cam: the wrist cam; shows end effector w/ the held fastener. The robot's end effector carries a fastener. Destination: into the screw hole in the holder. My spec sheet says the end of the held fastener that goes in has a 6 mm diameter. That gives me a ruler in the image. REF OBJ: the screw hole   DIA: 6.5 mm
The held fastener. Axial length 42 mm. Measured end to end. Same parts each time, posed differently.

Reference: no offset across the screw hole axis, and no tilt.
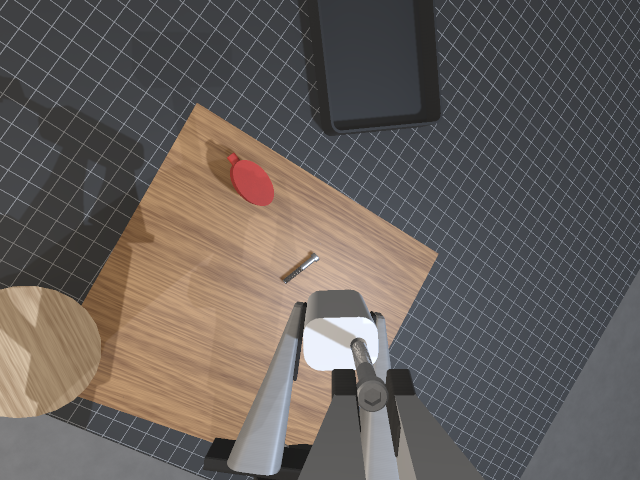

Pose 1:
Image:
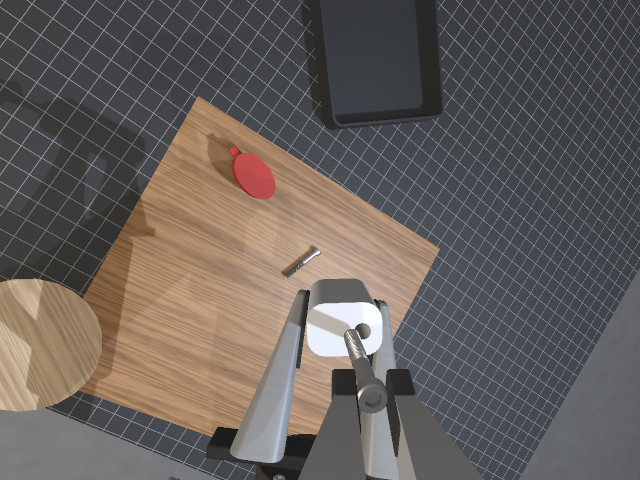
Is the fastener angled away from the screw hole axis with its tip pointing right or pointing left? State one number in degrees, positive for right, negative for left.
-2

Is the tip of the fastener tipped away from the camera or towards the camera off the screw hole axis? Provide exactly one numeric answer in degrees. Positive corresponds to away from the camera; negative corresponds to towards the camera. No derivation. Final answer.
-9
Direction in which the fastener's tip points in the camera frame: [-0.08, -0.22, 0.97]
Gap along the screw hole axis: 2.6 mm

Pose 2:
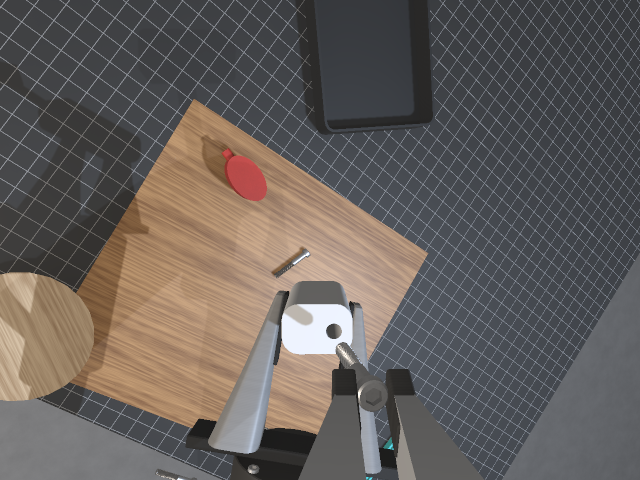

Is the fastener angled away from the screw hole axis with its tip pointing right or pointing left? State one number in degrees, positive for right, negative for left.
-9

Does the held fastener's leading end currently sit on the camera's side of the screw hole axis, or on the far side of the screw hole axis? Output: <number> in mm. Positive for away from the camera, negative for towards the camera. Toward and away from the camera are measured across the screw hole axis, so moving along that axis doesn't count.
+3.4
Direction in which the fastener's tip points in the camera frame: [-0.16, -0.07, 0.99]
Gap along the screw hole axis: 13.4 mm
